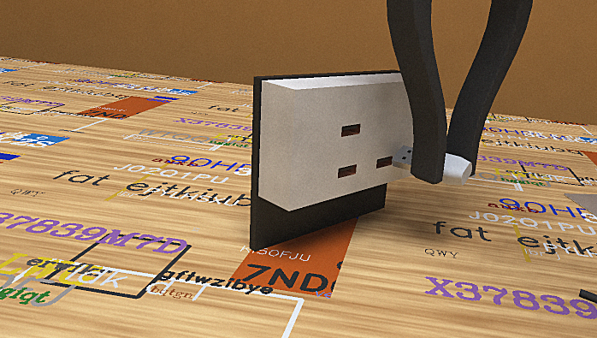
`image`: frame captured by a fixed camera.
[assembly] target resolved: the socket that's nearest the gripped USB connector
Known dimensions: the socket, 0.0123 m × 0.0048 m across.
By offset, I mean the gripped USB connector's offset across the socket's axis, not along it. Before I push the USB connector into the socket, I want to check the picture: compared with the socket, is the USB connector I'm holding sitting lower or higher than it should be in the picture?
higher
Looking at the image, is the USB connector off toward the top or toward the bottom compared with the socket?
It's off toward the top of the image.
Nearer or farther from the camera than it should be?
farther
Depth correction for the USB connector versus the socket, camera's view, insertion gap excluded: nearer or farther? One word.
nearer
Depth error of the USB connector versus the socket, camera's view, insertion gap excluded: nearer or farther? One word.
farther
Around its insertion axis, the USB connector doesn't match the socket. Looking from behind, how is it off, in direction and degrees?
Counter-clockwise by 29°
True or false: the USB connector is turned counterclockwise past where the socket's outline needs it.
True
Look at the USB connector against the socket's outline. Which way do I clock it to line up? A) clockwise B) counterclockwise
A
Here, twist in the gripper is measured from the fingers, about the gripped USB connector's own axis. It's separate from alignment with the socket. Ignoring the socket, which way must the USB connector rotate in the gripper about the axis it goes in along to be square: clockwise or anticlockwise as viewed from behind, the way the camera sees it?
clockwise
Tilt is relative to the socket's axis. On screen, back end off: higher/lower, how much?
Higher, 3°
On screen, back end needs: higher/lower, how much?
Lower, 3°
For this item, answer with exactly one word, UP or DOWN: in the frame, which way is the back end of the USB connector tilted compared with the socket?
UP
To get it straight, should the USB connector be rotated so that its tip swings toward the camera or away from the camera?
Away from the camera
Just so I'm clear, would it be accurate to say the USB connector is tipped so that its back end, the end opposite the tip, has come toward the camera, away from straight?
No
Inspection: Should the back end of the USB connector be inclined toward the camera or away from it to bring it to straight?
The back end should be inclined 8° toward the camera.
